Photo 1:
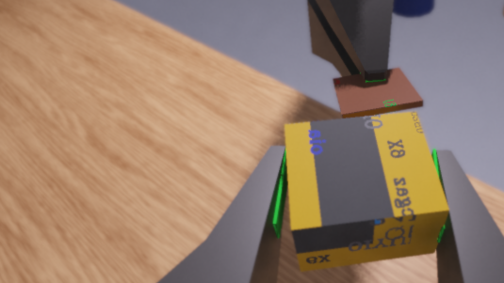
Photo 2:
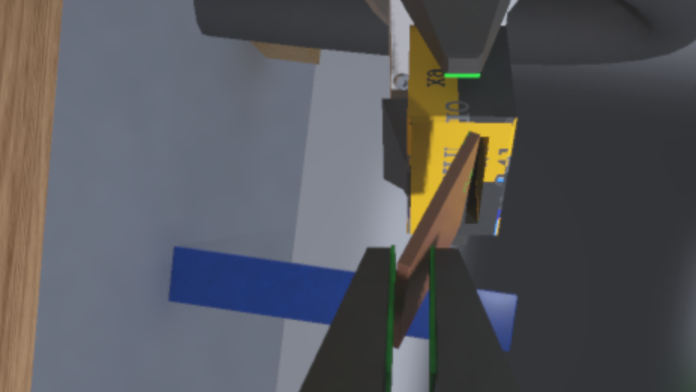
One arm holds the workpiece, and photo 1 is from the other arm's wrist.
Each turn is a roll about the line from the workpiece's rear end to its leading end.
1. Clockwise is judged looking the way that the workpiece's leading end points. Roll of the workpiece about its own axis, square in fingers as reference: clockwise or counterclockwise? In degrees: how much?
clockwise, 5°
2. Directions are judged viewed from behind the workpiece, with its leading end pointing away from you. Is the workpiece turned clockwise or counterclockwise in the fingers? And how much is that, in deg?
clockwise, 5°
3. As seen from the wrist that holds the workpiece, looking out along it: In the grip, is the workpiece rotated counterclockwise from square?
no
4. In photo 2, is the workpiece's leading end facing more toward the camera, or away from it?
away
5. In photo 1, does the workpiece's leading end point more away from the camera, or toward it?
toward
